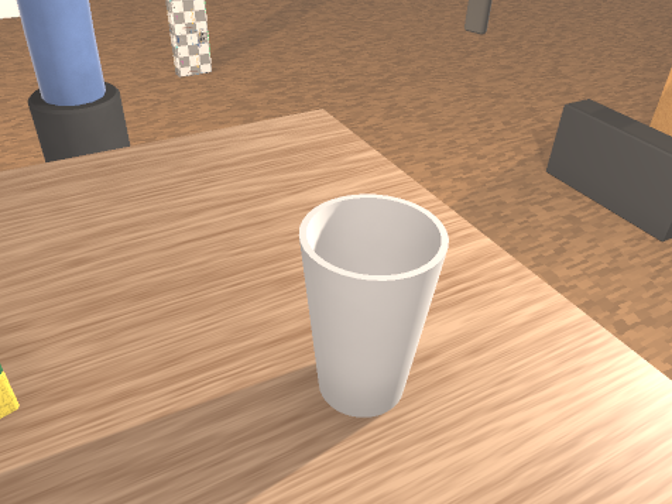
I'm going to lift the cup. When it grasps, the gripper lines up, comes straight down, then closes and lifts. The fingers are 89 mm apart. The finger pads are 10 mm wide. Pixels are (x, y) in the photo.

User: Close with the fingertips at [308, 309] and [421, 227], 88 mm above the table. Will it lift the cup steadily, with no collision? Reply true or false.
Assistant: true
